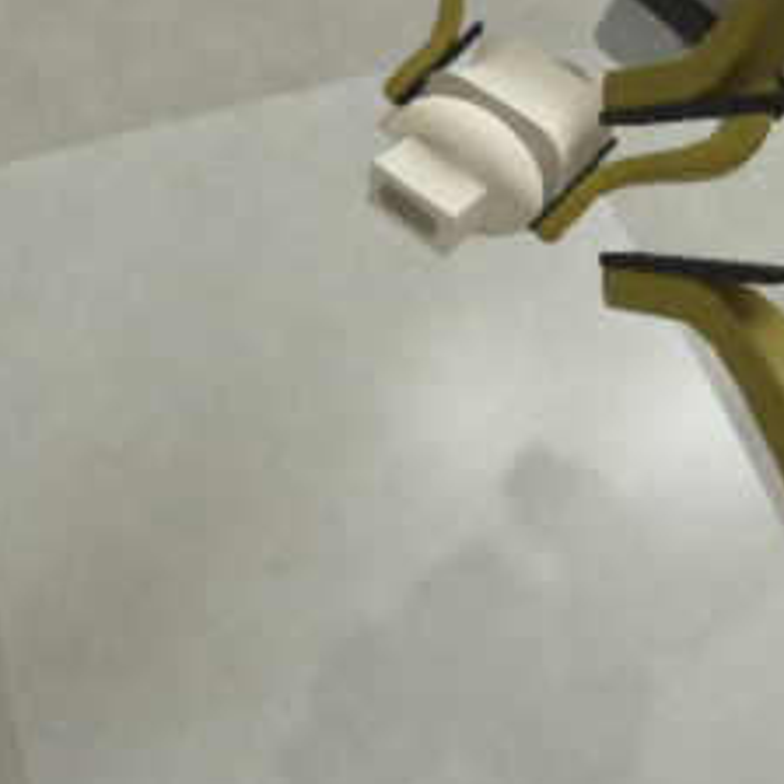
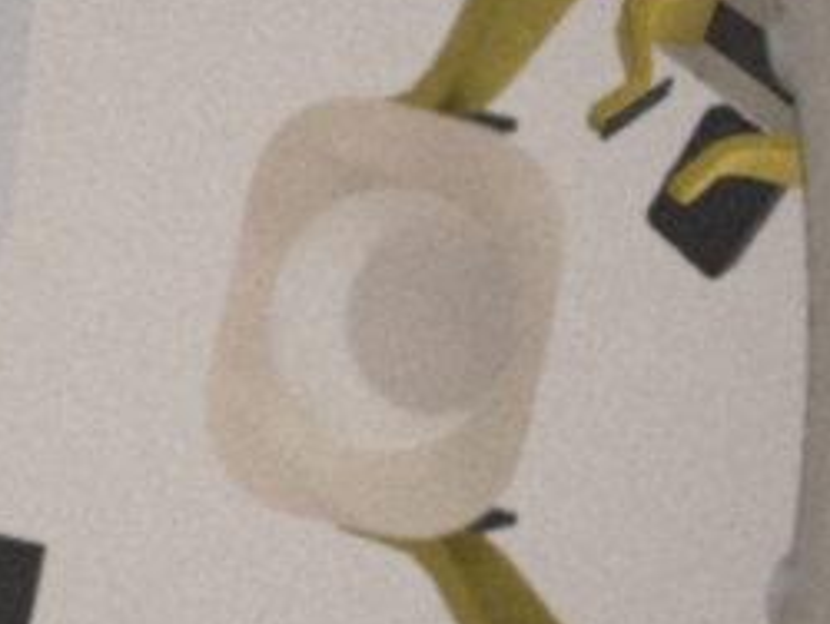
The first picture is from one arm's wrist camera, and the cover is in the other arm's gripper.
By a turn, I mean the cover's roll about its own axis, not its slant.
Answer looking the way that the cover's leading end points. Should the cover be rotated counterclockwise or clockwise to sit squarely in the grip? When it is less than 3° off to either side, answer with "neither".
Counterclockwise
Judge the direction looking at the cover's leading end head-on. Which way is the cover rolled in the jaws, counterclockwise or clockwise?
Counterclockwise
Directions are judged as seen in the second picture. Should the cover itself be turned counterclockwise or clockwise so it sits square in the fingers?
Counterclockwise
